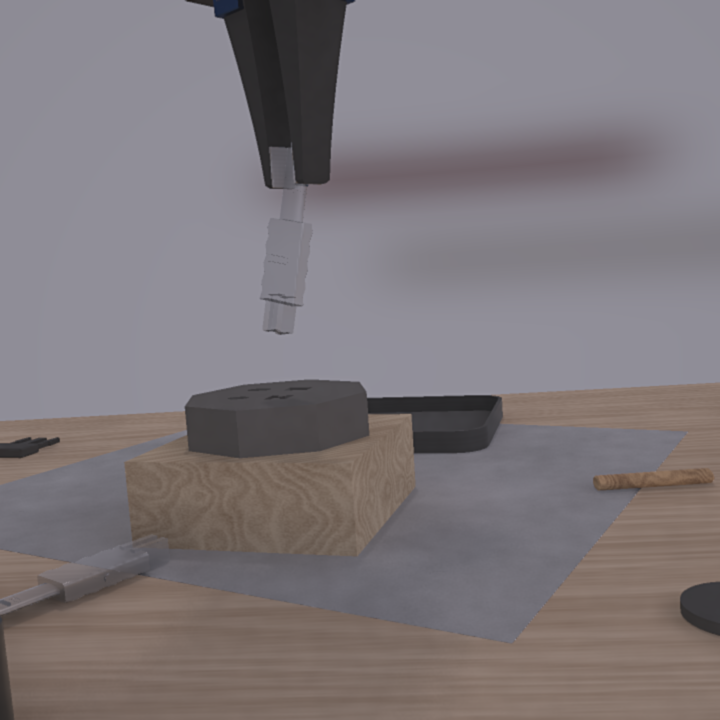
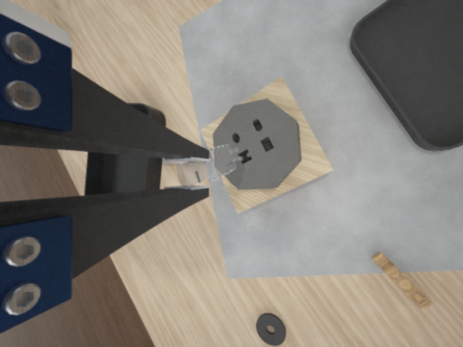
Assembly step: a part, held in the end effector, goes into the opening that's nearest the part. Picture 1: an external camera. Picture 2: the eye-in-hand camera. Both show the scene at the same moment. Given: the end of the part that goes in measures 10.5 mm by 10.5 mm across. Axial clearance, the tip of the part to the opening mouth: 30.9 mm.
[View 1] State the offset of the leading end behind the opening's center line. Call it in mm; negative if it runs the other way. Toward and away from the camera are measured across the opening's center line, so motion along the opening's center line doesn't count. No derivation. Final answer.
+0.2
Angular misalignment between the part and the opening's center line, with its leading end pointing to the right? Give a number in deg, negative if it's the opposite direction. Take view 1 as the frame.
-11
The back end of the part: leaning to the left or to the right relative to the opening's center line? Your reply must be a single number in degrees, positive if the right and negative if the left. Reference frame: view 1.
+11
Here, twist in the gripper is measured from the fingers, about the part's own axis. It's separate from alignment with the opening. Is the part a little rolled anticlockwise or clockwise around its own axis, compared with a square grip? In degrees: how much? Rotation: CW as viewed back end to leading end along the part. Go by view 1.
14° anticlockwise
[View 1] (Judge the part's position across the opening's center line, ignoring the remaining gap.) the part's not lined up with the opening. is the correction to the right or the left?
to the left
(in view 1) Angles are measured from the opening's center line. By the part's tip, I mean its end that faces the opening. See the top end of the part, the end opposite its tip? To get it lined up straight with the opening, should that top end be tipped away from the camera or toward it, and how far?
Away from the camera, 6 degrees.
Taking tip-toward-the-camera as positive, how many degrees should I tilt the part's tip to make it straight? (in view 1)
6 degrees
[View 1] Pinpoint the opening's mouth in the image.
[279, 397]
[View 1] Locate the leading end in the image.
[277, 331]
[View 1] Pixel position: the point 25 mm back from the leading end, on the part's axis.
[284, 279]
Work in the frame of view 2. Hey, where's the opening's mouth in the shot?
[244, 156]
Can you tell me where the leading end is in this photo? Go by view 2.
[234, 155]
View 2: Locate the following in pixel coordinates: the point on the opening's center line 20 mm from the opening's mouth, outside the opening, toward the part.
[237, 155]
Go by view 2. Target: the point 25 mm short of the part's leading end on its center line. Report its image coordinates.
[223, 159]
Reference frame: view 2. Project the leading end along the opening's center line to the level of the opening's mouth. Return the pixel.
[246, 157]
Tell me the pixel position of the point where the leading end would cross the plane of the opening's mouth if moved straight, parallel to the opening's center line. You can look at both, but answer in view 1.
[282, 396]
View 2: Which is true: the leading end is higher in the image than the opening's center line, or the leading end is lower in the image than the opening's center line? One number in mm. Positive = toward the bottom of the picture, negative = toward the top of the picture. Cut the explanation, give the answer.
+0.7
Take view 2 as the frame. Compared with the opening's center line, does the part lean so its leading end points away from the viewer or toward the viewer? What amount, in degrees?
7° away
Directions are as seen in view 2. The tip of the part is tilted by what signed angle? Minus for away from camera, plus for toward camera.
-7°
